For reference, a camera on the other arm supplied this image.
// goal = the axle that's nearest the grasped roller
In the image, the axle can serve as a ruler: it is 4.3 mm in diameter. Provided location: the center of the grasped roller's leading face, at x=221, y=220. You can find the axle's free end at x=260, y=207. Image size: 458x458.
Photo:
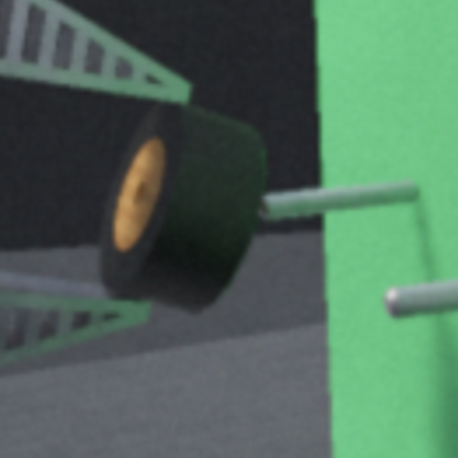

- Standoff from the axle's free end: 7.5 mm
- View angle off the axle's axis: 76°
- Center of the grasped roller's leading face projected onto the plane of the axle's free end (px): x=261, y=216
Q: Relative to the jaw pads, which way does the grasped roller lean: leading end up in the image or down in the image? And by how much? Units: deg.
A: 10° down
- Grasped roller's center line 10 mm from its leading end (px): x=170, y=204
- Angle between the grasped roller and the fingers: 10°
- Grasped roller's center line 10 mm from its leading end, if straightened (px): x=166, y=226
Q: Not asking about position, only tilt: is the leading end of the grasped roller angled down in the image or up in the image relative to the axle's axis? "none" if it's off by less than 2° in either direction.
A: Down
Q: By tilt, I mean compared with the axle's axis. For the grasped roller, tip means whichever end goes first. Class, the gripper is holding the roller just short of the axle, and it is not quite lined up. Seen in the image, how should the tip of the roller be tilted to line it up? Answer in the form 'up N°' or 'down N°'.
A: up 22°
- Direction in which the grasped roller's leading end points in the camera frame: [0.88, 0.30, 0.38]
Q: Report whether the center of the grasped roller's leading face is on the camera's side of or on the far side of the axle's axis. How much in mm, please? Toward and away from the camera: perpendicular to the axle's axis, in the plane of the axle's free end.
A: Can't tell exactly from this view: somewhere between 5.0 mm to the camera's side and 6.0 mm to the far side. I'd look again from closer, or from another side.
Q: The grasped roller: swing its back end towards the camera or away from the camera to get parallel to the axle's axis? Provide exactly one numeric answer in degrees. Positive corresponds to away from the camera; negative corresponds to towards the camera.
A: 10
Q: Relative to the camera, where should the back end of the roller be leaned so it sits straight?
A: Away from the camera
